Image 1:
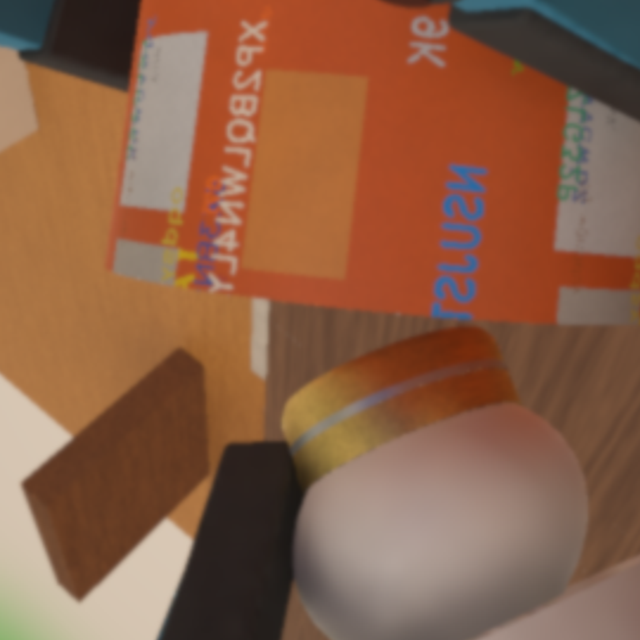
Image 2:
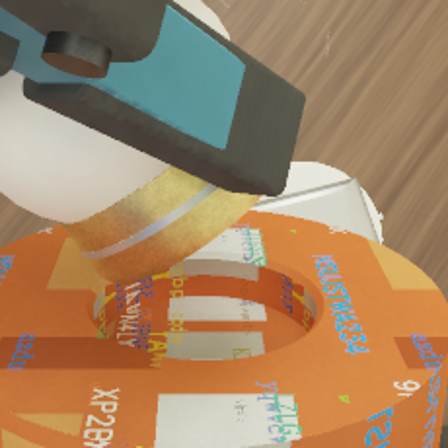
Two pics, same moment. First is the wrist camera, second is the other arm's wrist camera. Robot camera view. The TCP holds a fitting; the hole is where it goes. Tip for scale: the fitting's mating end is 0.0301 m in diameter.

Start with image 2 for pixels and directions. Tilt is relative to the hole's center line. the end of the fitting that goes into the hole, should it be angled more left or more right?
left
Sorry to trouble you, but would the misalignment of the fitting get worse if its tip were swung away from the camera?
No
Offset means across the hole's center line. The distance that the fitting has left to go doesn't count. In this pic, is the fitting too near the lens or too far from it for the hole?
Too far
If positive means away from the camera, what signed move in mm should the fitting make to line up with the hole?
-1.8 mm
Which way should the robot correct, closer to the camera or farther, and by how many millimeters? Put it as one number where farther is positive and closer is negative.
-1.8 mm
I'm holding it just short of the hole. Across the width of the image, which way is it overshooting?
To the left.
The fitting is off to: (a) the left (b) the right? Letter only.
a
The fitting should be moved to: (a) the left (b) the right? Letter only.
b
